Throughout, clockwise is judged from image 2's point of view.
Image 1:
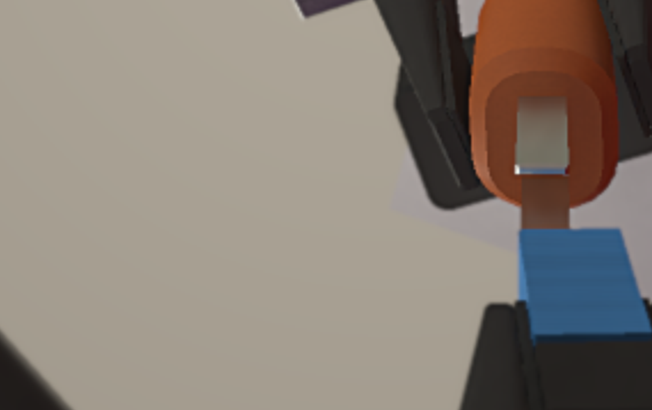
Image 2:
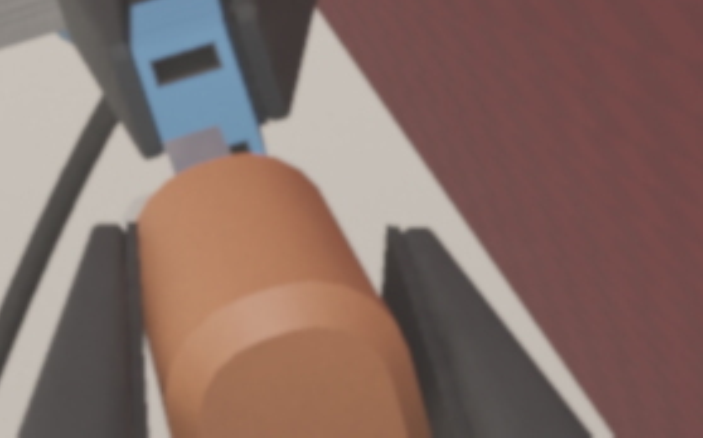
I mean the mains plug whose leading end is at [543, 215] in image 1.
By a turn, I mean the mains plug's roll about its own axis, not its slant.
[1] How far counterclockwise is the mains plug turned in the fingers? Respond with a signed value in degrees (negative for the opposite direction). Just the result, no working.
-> 16.3
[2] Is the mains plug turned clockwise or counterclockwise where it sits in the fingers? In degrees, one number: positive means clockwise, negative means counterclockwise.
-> -16.3
